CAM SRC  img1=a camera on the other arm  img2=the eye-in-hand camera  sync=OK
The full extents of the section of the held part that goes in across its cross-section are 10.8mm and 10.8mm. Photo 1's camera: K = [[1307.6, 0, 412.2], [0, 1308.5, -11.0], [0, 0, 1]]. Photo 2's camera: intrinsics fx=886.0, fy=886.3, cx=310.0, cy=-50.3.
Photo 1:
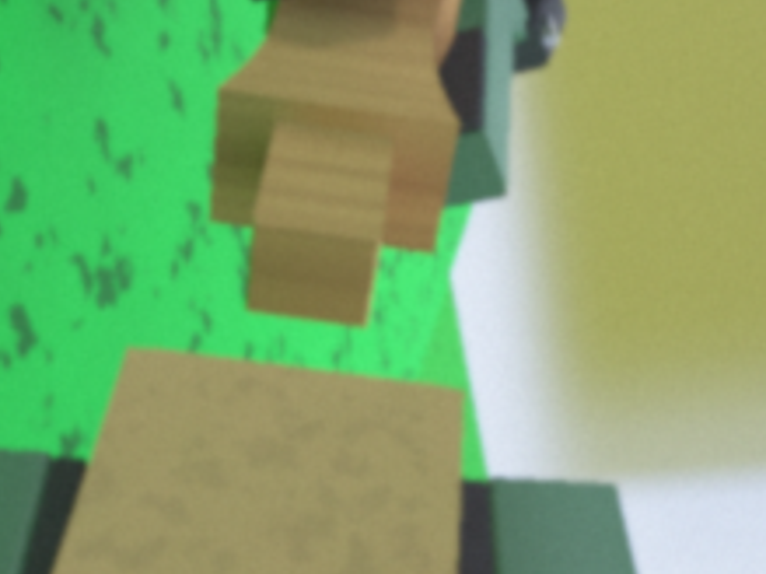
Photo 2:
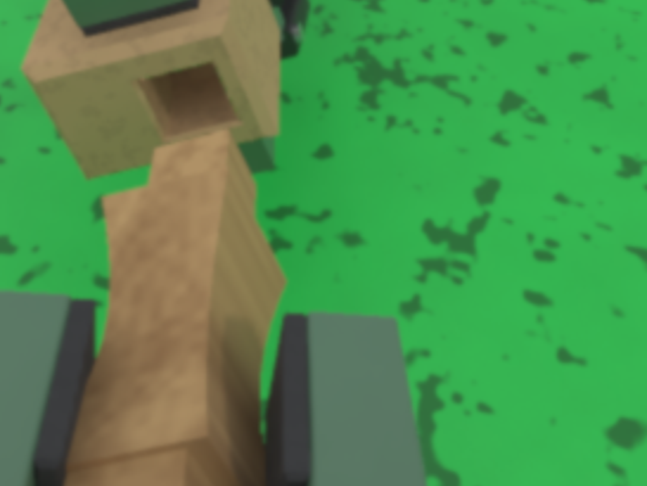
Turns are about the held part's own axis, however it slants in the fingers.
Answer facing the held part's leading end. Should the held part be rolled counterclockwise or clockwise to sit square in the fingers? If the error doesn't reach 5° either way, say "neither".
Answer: counterclockwise
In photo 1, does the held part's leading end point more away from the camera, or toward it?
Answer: toward
